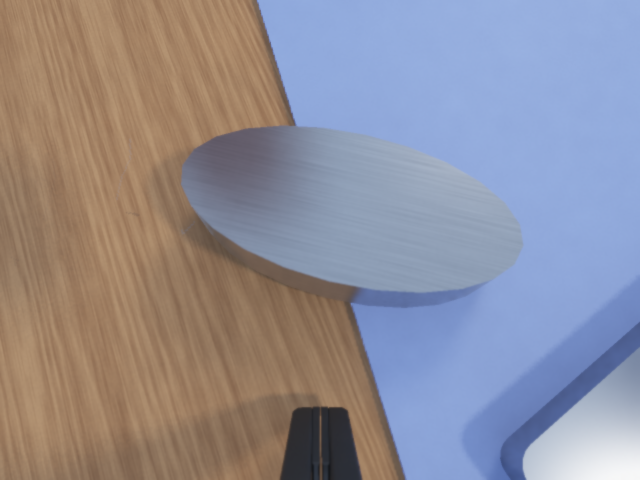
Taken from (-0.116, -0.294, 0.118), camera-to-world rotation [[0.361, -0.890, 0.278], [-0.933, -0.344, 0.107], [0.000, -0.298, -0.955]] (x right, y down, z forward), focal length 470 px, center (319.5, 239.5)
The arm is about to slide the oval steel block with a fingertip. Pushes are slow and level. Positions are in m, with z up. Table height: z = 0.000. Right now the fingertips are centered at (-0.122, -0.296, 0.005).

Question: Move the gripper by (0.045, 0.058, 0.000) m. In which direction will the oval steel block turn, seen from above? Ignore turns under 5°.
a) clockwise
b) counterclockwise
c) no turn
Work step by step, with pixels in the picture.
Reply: The push goes from (320, 413) to (176, 161).
In the picture, it goes mostly up.
The center of mass is at (345, 219). Projected to the push's height, it's at (344, 226).
The push's line passes left of the center of mass.
Pushing up, left of the center of mass, turns it clockwise.
Answer: a

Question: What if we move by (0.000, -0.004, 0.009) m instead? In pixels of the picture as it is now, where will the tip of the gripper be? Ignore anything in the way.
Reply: (339, 423)

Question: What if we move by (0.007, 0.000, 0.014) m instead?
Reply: (331, 385)
